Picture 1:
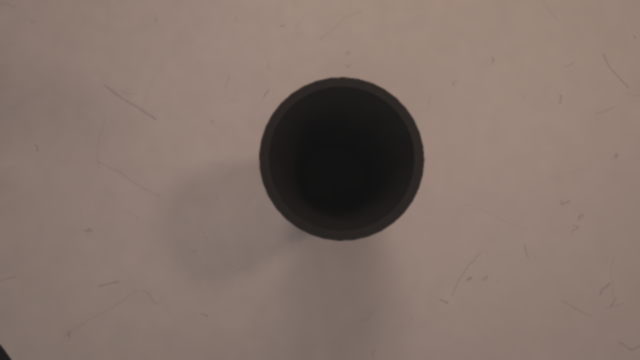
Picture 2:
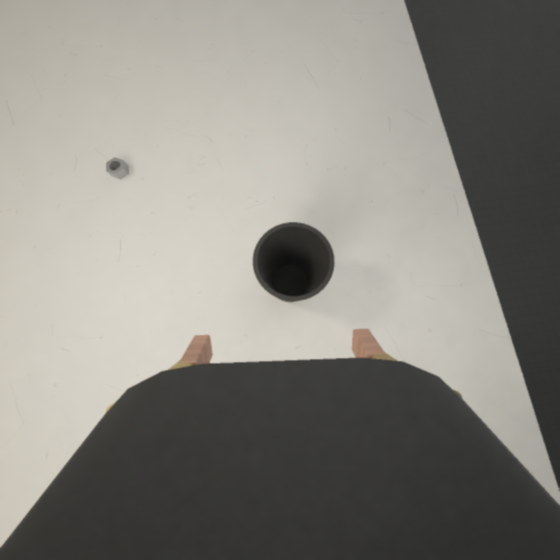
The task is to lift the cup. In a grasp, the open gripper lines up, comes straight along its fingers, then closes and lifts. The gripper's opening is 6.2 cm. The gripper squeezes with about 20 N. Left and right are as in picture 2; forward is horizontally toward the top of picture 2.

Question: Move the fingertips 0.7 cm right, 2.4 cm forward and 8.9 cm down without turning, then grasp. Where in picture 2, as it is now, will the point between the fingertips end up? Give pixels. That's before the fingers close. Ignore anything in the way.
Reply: [290, 307]

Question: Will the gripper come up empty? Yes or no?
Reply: Yes
